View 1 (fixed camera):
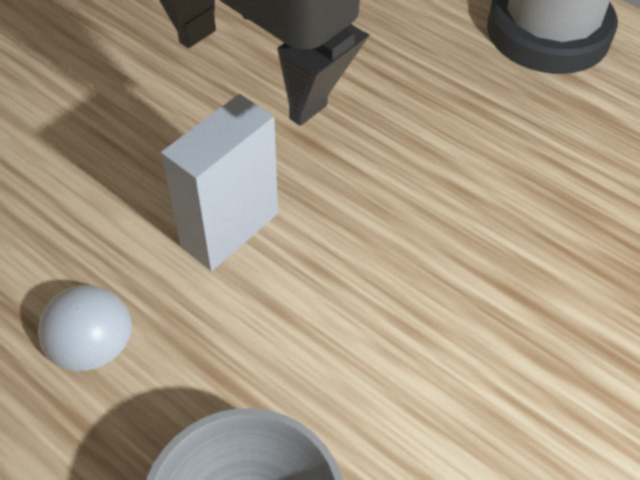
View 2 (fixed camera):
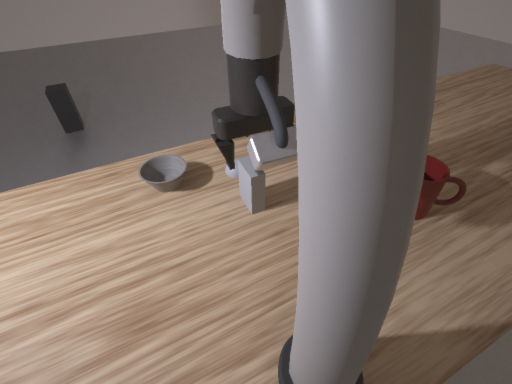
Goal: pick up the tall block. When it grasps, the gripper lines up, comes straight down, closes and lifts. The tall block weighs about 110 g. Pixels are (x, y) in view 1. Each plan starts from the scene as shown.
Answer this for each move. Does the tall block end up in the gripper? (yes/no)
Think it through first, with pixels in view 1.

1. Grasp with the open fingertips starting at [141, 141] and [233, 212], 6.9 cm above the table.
Way in: clear.
The fingers overlap it by 1.5 cm from their tips.
Width at the pads: 2.5 cm
Once gripped, the pads press on it head-on.
Weight: about 110 g
Center of mass: [224, 185], 2.4 cm horizontally from the middle of where it's gripped
The pads can hold that.
Answer: yes

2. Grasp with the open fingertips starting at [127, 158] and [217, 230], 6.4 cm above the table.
Way in: clear.
The fingers overlap it by 2.0 cm from their tips.
Width at the pads: 2.4 cm
Once gripped, the pads press on it head-on.
Weight: about 110 g
Center of mass: [224, 185], 2.8 cm horizontally from the middle of where it's gripped
The pads can hold that.
Answer: yes

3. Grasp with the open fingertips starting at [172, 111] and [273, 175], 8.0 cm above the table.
Way in: clear.
The fingers overlap it by 0.4 cm from their tips.
Width at the pads: 2.5 cm
Once gripped, the pads press on it head-on.
Weight: about 110 g
Center of mass: [224, 185], 0.2 cm horizontally from the middle of where it's gripped
The pads can hold that.
Answer: yes

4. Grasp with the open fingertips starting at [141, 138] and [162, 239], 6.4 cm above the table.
Way in: clear.
The fingers overlap it by 1.9 cm from their tips.
They only catch its edge, so the first finger pushes it aside.
Answer: no

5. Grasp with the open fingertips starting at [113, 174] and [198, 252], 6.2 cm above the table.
Way in: clear.
Between the pads: nothing. They close 0.9 cm to the side of it.
Answer: no

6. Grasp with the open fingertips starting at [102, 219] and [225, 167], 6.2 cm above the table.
Way in: a finger hits the tall block at [215, 127].
Answer: no

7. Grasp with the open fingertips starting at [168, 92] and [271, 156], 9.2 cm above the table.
Way in: clear.
Between the pads: nothing. They close 0.8 cm short of it.
Answer: no

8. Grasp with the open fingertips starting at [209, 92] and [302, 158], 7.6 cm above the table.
Way in: clear.
The fingers overlap it by 0.8 cm from their tips.
Width at the pads: 2.5 cm
Once gripped, the pads press on it head-on.
Weight: about 110 g
Center of mass: [224, 185], 2.3 cm horizontally from the middle of where it's gripped
The pads can hold that.
Answer: yes
